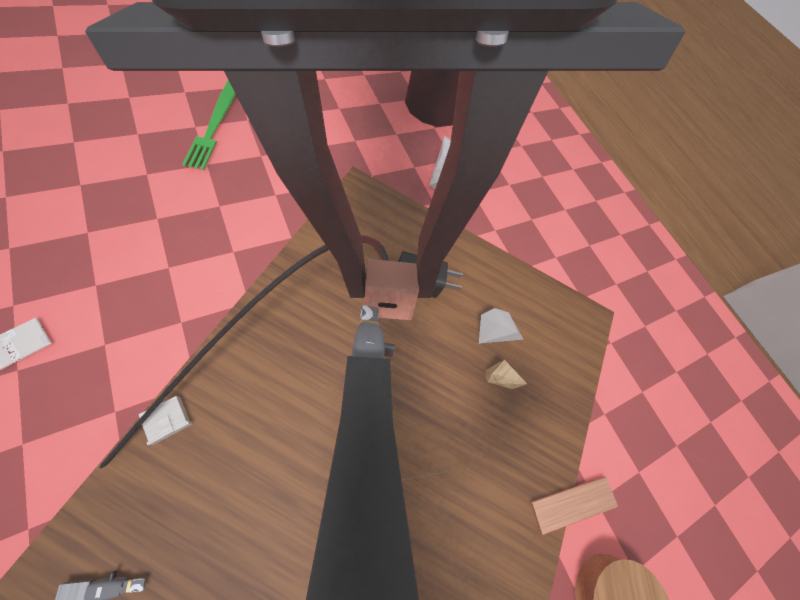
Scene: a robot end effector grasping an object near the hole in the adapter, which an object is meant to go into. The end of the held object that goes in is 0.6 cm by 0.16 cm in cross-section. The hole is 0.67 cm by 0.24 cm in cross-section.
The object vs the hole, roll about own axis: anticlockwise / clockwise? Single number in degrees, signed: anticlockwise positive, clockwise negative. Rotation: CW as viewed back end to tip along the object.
-7

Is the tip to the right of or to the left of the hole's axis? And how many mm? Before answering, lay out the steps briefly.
Tip at (369, 308), hole at (387, 305)
Gap along the axis ≈ 1.0 mm
Pushed straight in, it lands at (370, 306)
Its miss has a component of 17.5 px to the left
Scale that way ≈ 2.94 px/mm
Offset = 17.5 / 2.94 = 6.0 mm
=> 6.0 mm left

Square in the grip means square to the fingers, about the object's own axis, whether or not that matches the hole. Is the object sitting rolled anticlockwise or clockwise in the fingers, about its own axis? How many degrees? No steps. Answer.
7° clockwise

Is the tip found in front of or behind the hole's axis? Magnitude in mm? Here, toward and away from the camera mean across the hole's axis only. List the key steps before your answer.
Tip at (369, 308), hole at (387, 305)
Gap along the axis ≈ 1.0 mm
Pushed straight in, it lands at (370, 306)
Its miss has a component of 1.0 px away from the viewer
Scale that way ≈ 2.09 px/mm
Offset = 1.0 / 2.09 = 0.5 mm
=> 0.5 mm behind

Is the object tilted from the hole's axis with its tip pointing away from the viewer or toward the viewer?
away

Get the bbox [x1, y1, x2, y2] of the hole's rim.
[377, 302, 397, 308]

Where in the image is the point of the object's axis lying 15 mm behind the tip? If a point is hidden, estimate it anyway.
(368, 340)

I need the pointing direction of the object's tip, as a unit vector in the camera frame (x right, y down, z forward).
[-0.03, -0.66, 0.75]

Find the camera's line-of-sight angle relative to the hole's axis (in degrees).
45

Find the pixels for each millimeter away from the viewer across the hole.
2.1
